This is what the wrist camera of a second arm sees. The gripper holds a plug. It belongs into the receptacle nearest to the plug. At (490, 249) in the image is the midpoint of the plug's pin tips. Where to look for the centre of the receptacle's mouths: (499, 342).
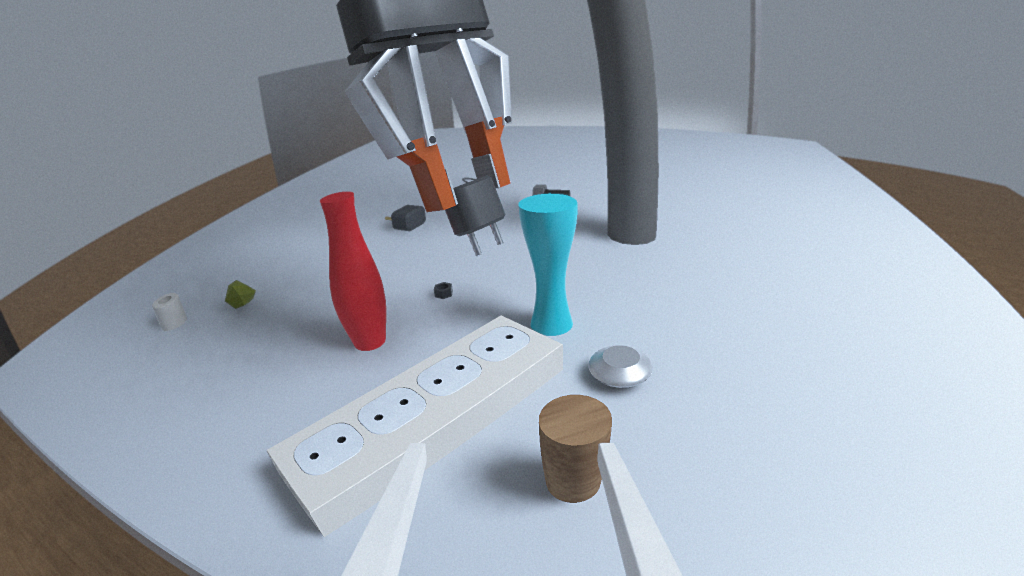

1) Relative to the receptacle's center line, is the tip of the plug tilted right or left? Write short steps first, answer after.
Tip at (490, 249)
30 mm back along its center line: (472, 205)
If it were straight, that would be at (486, 205)
The difference has a component of 13.3 px left
At about 1.61 px/mm, that's 13.3 / 1.61 = 8.3 mm
Its tail end leans asin(8.3 / 30) = 16° that way, so its tip points right
Final answer: right

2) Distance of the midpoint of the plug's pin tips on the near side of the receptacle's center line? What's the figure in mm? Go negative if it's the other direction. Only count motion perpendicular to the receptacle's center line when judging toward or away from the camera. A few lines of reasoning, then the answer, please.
Tip at (490, 249), receptacle at (499, 342)
Gap along the axis ≈ 66.7 mm
Pushed straight in, it lands at (498, 336)
Its miss has a component of 6.6 px to the far side
Scale that way ≈ 0.81 px/mm
Offset = 6.6 / 0.81 = 8.1 mm
Final answer: -8.1

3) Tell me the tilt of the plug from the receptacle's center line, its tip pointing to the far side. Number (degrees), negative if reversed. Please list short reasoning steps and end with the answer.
If it were straight, the plug would be seen about 66° from end-on
It's seen about 83° from end-on
Its tail end leans 83 - 66 = 17° to the far side, so its tip points to the near side
Final answer: -17

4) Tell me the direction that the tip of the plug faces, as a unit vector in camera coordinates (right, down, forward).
[0.35, 0.91, 0.21]
